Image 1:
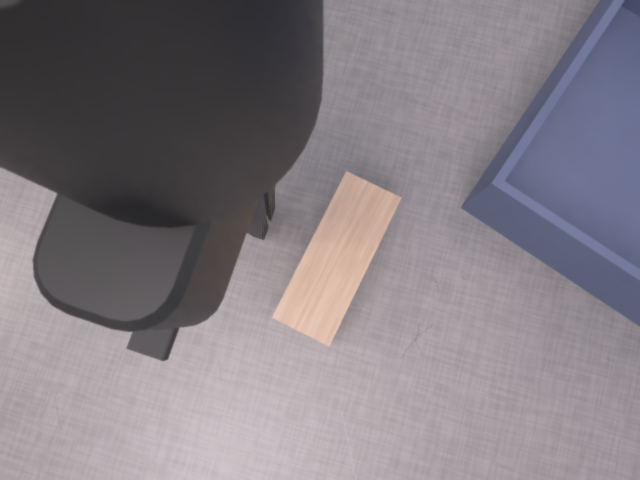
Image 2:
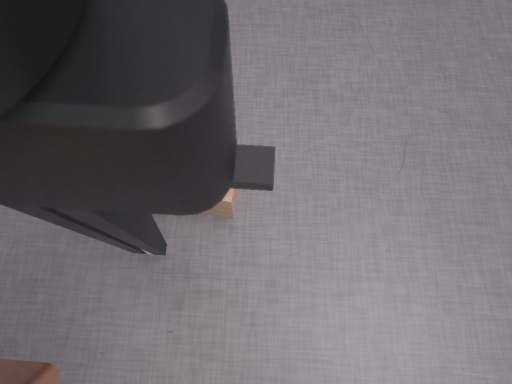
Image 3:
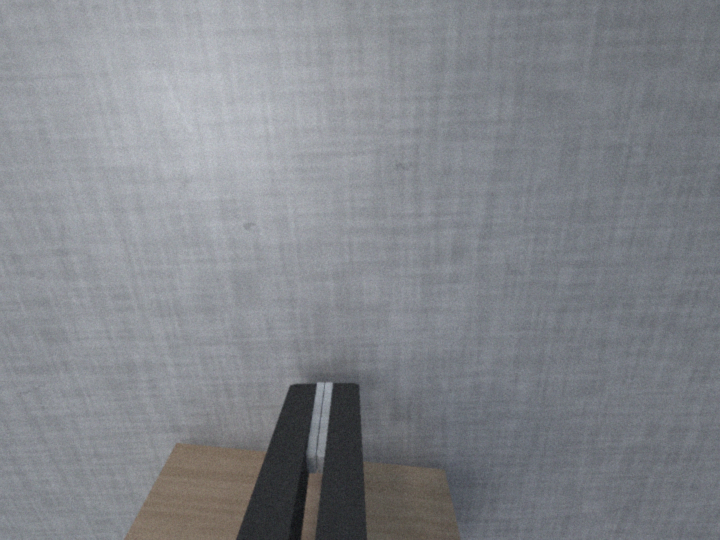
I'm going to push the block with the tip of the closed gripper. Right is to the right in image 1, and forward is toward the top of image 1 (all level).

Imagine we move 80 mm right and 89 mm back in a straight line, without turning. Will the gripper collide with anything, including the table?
Yes
